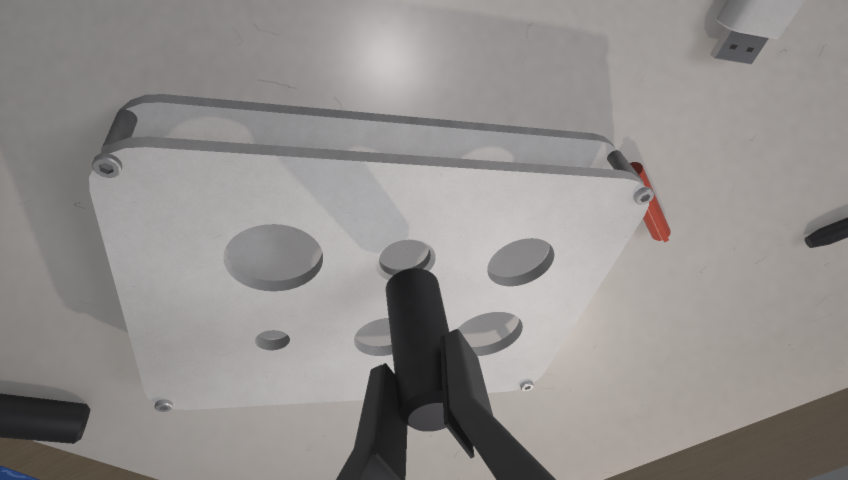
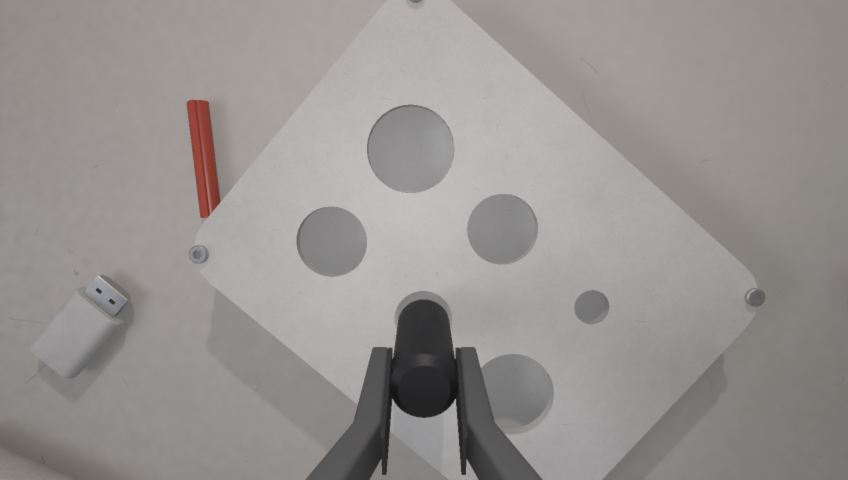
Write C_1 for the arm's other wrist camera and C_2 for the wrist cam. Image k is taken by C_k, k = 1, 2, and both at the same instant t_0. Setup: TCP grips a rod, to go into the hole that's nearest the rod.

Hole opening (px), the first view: (405, 261)
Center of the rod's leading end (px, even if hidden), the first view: (411, 283)
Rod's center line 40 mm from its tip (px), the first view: (429, 395)
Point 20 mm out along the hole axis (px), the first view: (416, 311)
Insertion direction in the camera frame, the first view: [-0.18, -0.69, 0.70]
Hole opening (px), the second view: (423, 319)
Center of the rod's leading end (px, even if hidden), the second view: (423, 322)
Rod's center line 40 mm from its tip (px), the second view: (424, 378)
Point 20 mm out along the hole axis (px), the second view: (423, 336)
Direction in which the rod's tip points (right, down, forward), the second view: [0.00, -0.19, 0.98]
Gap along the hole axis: 8.2 mm
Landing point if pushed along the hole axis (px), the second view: (423, 315)
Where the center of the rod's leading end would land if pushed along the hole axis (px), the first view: (407, 264)
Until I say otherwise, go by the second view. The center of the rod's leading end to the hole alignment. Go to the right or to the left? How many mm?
Left, 0.1 mm
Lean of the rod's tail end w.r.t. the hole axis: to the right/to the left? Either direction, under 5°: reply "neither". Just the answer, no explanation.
neither
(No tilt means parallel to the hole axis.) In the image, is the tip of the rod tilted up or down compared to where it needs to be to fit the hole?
up
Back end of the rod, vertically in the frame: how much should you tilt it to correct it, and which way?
5°, up
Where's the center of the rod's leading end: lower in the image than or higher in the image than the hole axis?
Higher
